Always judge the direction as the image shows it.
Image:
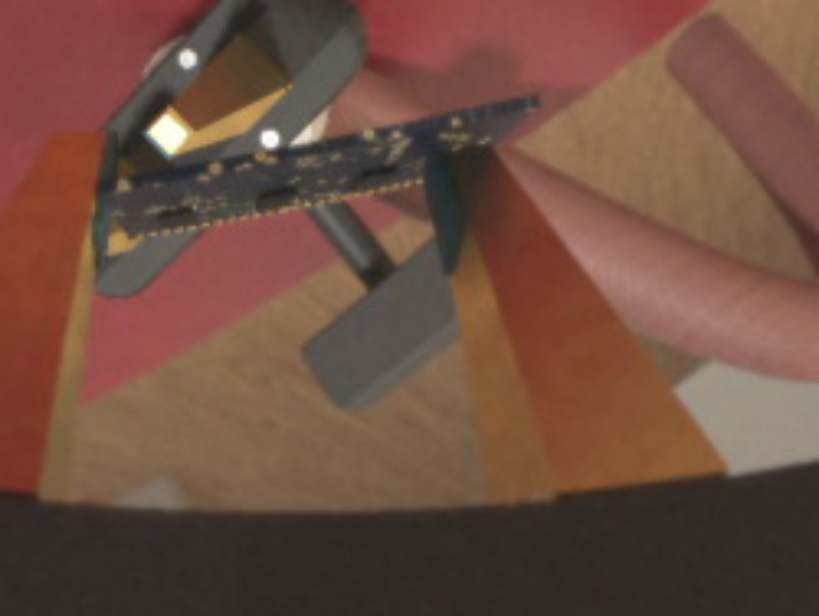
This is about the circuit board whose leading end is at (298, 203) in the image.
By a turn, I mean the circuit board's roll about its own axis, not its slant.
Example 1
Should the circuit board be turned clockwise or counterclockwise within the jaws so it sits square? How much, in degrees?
Clockwise, 12.9°

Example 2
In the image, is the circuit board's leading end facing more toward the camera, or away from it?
Away

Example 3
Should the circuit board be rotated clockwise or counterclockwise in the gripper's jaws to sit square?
Clockwise
